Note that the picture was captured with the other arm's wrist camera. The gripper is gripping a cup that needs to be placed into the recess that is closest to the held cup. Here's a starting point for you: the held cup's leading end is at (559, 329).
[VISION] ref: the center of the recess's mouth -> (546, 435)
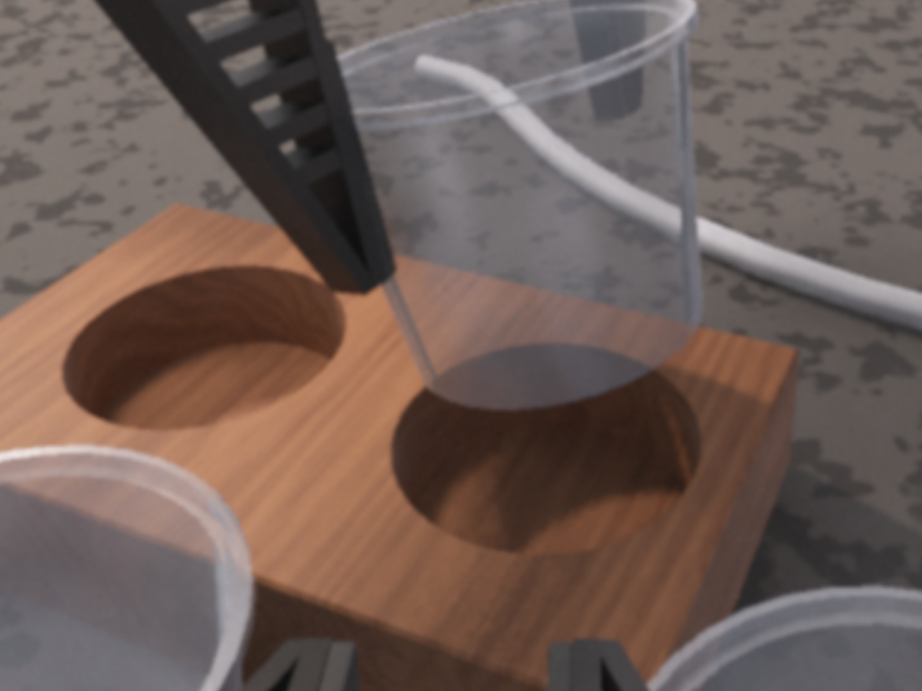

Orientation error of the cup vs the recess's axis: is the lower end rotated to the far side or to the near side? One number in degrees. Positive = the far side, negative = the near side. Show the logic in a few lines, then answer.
If it were straight, the cup would be seen about 54° from end-on
It's seen about 64° from end-on
Its top leans 64 - 54 = 10° to the far side, so its lower end points to the near side
Answer: -10

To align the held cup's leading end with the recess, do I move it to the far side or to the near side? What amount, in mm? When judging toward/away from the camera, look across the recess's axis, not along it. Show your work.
Lower end at (559, 329), recess at (546, 435)
Gap along the axis ≈ 12.9 mm
Pushed straight in, it lands at (561, 404)
Its miss has a component of 30.3 px to the far side
Scale that way ≈ 4.79 px/mm
Offset = 30.3 / 4.79 = 6.3 mm
Answer: near side, 6.3 mm

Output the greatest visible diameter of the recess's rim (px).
311 px

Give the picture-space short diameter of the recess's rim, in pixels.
210 px

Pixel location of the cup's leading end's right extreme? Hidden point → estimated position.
(700, 300)

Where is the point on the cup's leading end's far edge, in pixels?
(560, 271)

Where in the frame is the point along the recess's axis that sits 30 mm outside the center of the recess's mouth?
(539, 246)

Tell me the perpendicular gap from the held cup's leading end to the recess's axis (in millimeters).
6.7 mm
